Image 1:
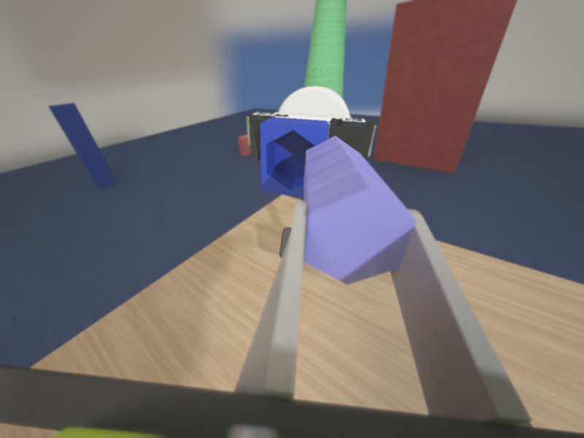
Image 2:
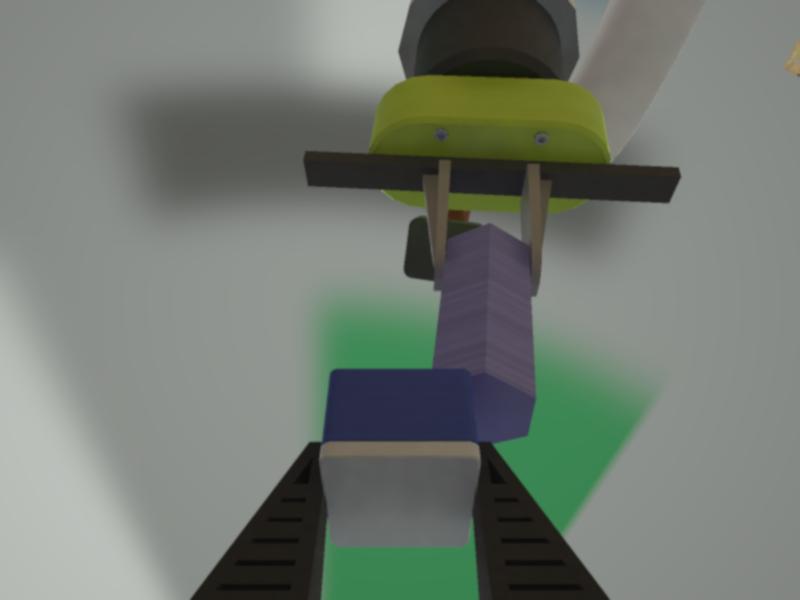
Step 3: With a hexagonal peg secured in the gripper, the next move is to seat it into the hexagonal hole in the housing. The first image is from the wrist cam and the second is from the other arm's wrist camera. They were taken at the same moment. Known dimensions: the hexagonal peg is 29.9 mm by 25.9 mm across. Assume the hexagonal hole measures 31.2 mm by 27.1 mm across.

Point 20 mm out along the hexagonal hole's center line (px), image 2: [399, 360]
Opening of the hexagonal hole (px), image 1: [291, 162]

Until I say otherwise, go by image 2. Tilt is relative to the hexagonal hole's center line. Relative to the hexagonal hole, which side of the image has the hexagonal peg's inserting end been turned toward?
Left

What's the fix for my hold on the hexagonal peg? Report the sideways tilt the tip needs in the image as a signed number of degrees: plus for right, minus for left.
7°
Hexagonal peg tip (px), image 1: [331, 167]
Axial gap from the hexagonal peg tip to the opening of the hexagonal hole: 1.8 mm

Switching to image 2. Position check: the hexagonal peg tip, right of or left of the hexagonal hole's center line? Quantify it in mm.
Right, 20.0 mm

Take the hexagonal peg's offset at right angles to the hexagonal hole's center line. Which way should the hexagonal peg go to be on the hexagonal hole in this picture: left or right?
left
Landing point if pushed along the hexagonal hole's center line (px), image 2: [480, 418]

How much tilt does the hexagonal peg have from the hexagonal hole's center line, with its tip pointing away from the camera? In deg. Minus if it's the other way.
-1
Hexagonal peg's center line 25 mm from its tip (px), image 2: [482, 342]
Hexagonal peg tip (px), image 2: [479, 412]
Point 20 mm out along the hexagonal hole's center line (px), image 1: [284, 174]
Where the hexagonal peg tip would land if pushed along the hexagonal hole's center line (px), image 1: [331, 166]
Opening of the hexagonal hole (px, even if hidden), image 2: [399, 419]
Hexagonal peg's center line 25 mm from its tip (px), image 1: [337, 186]

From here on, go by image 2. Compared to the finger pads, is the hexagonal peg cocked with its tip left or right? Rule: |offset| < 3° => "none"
none
